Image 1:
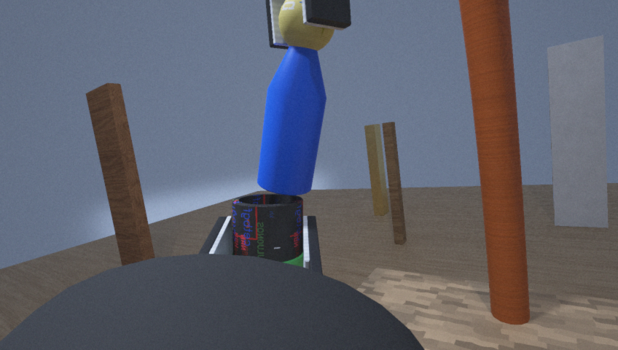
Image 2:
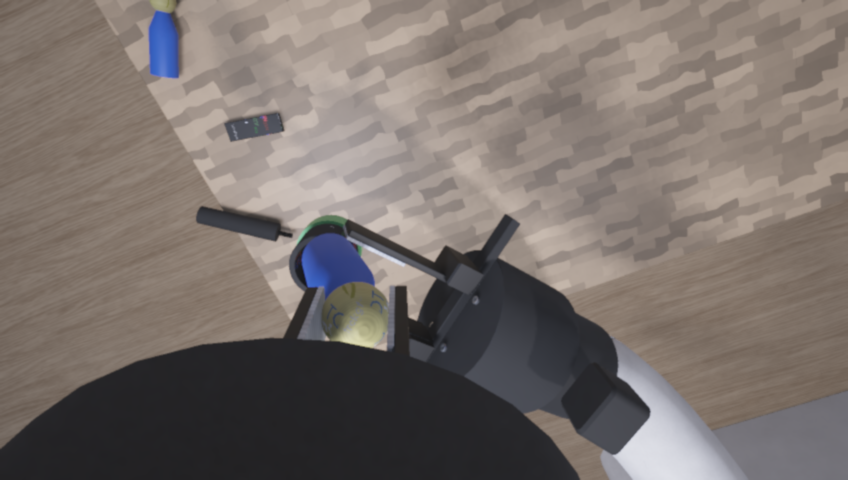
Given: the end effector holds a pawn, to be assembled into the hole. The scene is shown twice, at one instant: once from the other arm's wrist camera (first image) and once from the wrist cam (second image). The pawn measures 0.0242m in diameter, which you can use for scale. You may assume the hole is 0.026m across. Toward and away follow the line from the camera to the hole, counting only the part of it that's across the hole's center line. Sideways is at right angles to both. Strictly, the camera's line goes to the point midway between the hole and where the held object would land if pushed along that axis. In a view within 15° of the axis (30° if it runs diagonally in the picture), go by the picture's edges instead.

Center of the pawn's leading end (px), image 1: [284, 185]
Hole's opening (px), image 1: [268, 198]
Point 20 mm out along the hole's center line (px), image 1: [267, 154]
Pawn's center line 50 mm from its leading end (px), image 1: [300, 67]
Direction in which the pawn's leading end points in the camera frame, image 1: [-0.15, 0.94, 0.29]
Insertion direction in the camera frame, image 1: [0.00, 1.00, 0.10]
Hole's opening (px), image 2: [322, 266]
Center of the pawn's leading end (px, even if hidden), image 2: [329, 258]
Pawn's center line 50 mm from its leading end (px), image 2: [347, 297]
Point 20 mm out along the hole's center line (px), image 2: [315, 281]
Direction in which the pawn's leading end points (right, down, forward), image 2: [-0.34, -0.23, 0.91]
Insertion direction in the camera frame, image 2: [-0.09, -0.26, 0.96]
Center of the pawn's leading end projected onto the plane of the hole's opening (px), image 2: [331, 254]
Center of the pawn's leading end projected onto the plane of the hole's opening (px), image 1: [284, 199]
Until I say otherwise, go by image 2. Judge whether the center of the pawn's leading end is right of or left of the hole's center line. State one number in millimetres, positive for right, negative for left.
2
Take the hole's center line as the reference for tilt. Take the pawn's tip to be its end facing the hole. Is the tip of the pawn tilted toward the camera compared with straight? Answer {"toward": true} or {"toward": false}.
{"toward": false}
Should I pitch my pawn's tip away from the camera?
No.
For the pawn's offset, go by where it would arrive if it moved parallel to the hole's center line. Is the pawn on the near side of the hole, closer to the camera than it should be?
Yes
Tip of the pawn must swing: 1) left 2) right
2
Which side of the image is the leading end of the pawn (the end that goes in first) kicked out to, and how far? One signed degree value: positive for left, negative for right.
12.6°
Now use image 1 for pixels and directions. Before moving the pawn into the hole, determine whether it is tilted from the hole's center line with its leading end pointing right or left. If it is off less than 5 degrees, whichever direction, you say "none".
Left
